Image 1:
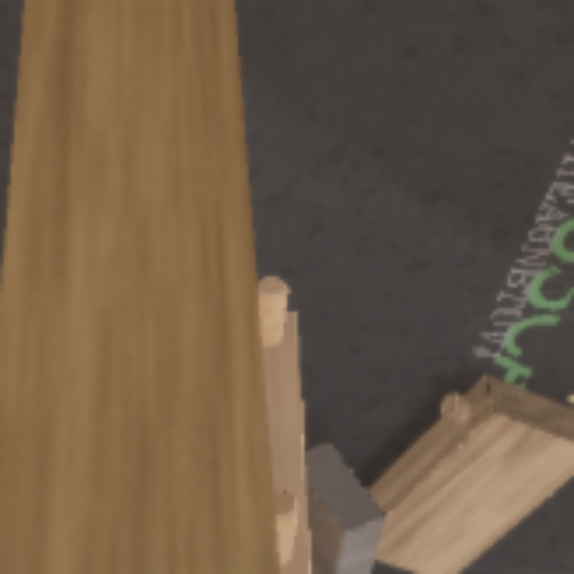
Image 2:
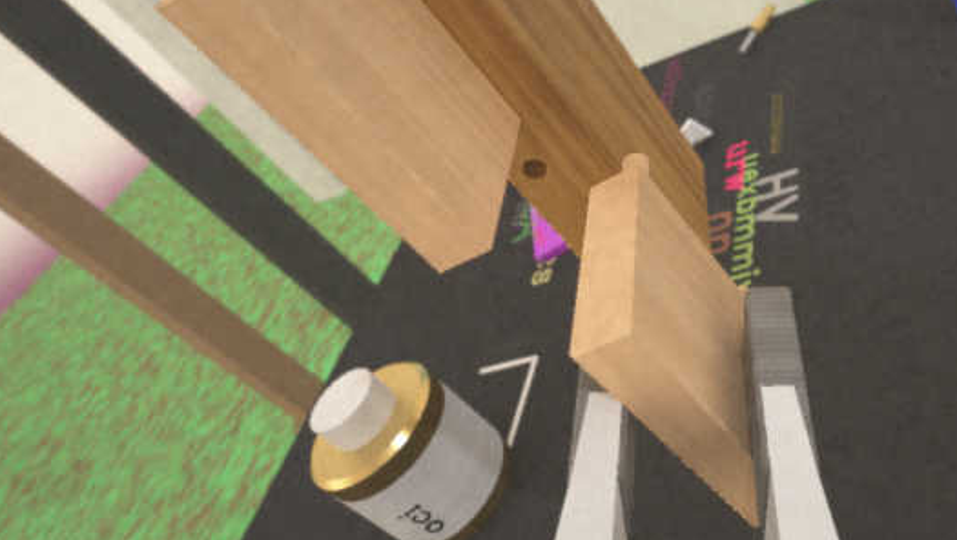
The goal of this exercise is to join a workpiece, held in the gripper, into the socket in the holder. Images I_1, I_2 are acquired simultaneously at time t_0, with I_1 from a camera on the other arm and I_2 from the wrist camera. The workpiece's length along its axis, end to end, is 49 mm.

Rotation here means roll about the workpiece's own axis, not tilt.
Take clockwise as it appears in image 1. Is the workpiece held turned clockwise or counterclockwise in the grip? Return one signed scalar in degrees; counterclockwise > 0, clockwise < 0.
-30

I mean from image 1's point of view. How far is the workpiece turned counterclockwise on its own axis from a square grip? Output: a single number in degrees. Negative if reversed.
-30
